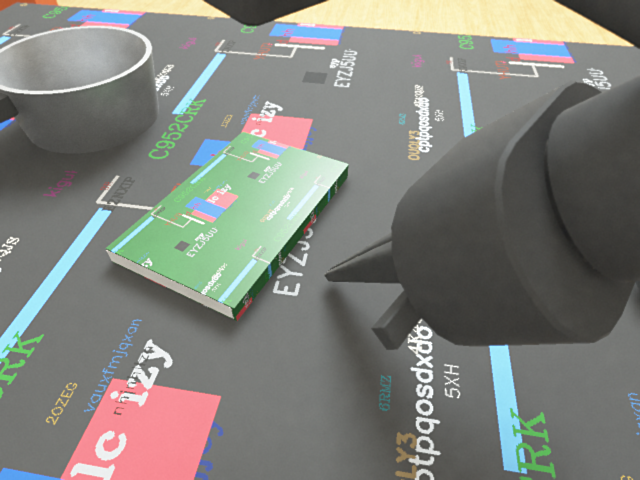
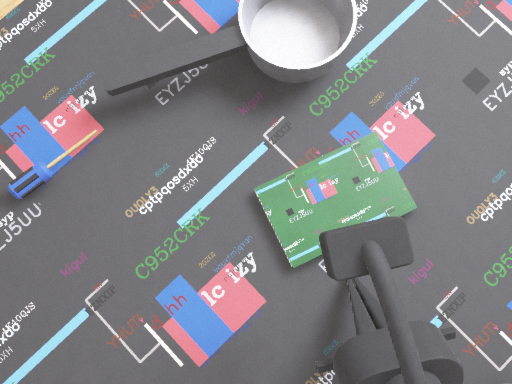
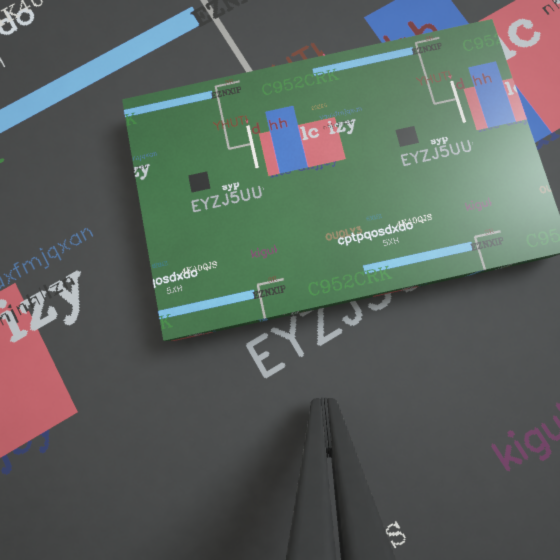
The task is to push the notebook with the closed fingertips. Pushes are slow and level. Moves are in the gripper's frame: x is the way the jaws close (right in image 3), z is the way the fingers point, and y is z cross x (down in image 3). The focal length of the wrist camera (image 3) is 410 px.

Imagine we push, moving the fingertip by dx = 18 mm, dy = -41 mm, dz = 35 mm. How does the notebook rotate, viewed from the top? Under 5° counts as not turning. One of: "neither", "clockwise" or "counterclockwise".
counterclockwise
